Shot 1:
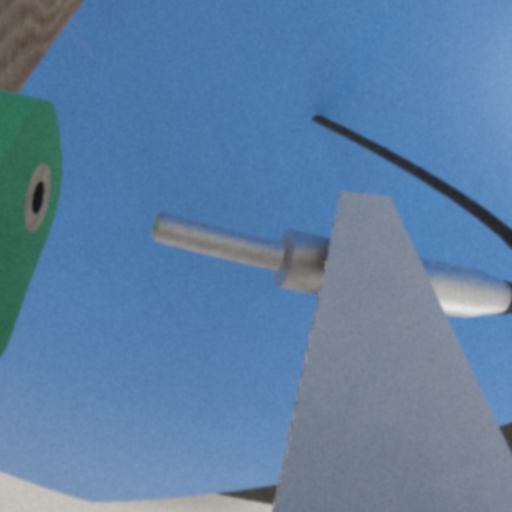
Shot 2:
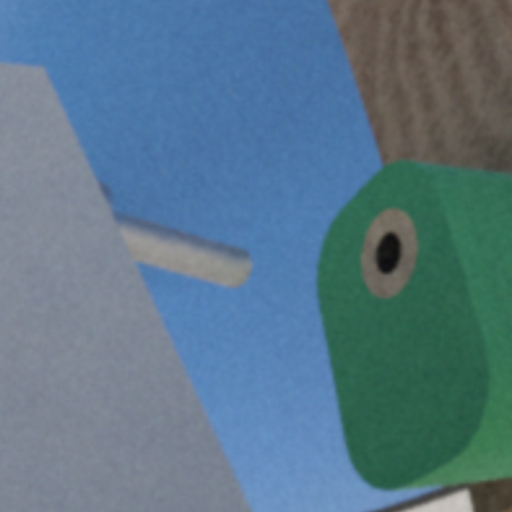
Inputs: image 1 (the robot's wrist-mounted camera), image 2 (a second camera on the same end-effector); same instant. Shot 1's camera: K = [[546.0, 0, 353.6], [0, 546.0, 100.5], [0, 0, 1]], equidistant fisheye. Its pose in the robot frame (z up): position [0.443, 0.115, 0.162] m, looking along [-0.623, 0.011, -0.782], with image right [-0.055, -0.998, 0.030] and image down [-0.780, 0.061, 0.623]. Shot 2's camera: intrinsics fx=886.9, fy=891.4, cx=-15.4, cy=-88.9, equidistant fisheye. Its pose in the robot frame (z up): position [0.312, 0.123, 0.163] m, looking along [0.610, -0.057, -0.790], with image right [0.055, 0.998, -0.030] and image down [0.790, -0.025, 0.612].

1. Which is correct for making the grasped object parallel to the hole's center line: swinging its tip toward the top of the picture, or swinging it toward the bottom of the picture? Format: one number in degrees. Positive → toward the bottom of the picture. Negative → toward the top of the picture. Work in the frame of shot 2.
-7.8
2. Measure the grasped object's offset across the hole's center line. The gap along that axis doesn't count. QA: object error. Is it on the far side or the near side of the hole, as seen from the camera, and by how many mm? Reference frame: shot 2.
Far side, 1 mm
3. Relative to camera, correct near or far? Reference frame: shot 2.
Near
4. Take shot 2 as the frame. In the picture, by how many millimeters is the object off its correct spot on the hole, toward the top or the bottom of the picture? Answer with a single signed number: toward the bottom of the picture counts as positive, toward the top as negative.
+3 mm
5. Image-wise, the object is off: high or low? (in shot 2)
Low
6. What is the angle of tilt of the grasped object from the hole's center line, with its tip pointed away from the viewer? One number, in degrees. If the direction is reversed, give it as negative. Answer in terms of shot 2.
7.0
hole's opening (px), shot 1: x=37, y=197
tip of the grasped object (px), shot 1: x=153, y=224
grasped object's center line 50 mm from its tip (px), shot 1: x=474, y=293
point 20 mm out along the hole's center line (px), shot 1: x=175, y=228
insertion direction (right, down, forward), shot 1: [-0.96, -0.20, -0.19]
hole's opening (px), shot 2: x=388, y=253
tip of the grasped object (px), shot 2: x=243, y=269
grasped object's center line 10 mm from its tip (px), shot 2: x=161, y=246
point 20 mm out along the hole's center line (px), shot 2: x=230, y=237
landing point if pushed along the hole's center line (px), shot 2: x=379, y=280
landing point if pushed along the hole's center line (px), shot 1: x=30, y=196
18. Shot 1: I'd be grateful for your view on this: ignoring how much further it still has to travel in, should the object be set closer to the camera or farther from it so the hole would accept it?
farther
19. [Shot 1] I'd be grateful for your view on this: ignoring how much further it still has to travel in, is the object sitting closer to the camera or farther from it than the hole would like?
closer
